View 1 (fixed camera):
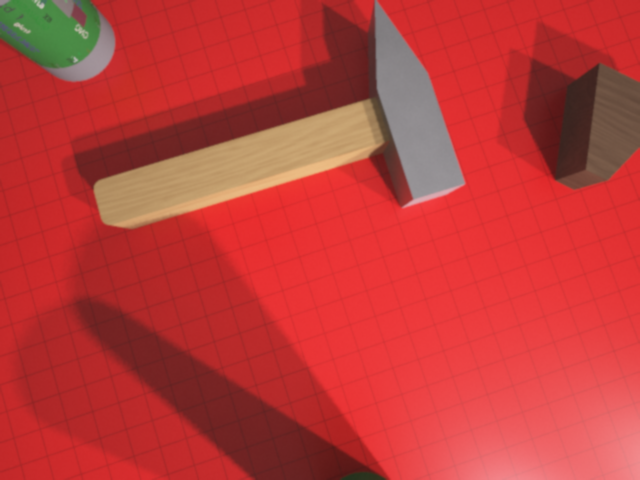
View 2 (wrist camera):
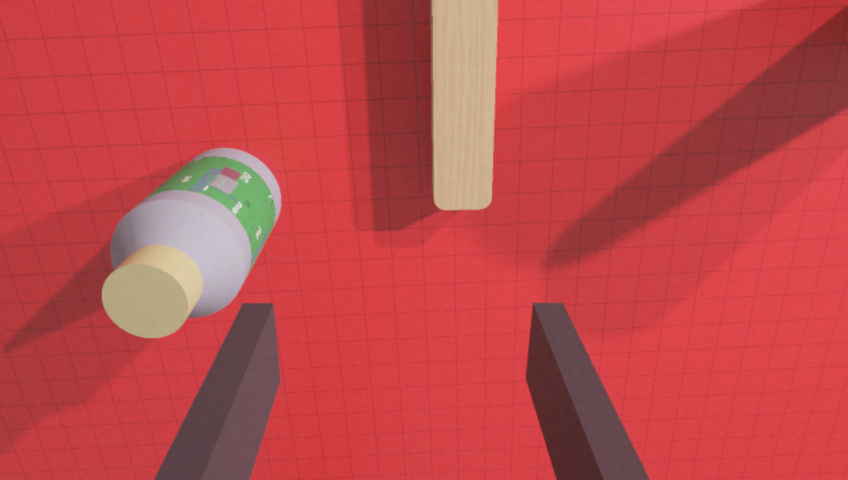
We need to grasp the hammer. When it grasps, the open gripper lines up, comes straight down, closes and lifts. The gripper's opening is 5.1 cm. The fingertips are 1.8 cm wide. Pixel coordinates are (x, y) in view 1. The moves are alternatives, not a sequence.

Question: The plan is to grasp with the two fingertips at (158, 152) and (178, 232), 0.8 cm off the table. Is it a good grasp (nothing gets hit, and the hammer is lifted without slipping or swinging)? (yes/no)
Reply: no

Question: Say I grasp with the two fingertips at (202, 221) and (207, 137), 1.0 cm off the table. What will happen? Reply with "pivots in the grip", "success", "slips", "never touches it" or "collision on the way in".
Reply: pivots in the grip
